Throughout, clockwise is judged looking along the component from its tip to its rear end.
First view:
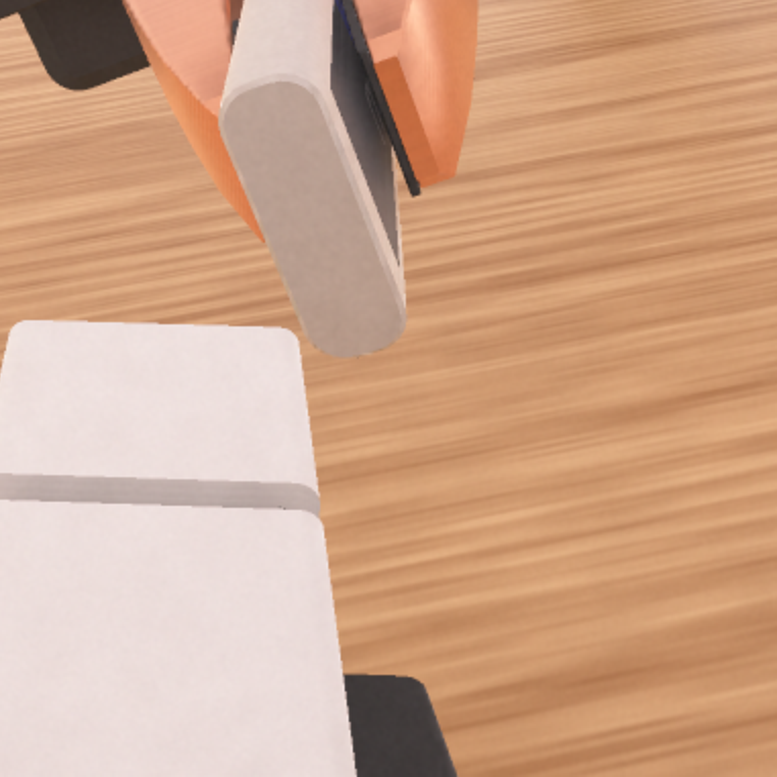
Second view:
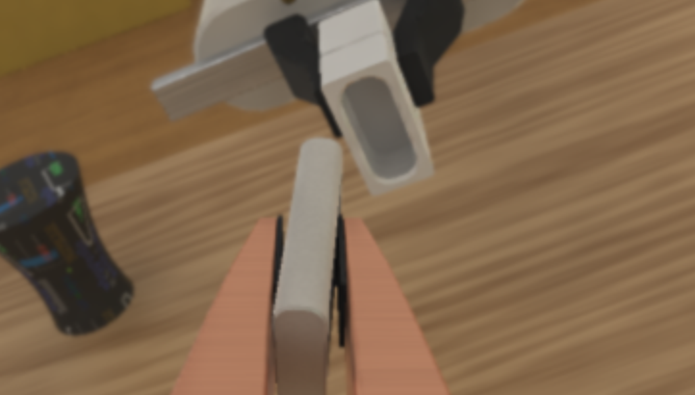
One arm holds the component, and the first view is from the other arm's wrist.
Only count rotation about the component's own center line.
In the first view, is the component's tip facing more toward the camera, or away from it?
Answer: Toward
